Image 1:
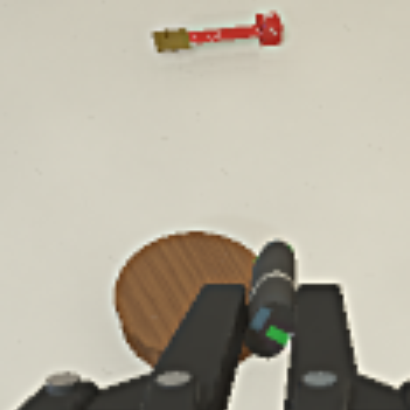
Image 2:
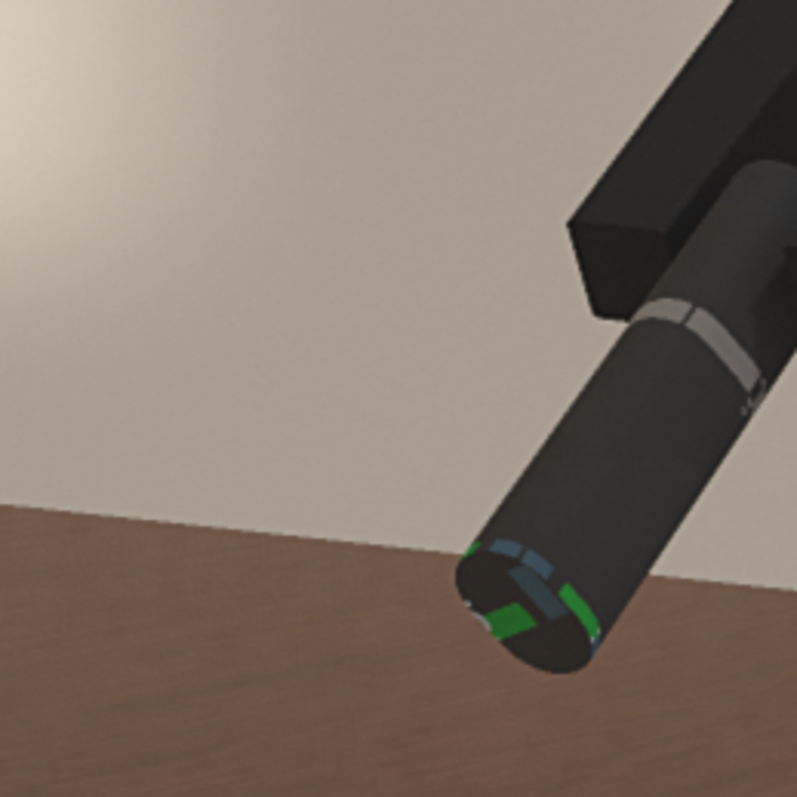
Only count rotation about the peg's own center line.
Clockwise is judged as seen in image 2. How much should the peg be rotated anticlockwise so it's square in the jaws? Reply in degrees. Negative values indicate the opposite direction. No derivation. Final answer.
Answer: -30.4
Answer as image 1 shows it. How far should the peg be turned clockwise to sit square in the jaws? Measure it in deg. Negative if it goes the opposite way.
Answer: -30.4
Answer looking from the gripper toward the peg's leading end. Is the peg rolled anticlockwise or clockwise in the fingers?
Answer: Clockwise
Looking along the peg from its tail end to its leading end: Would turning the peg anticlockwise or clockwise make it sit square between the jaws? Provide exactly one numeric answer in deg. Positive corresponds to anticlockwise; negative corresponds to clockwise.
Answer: 30.4
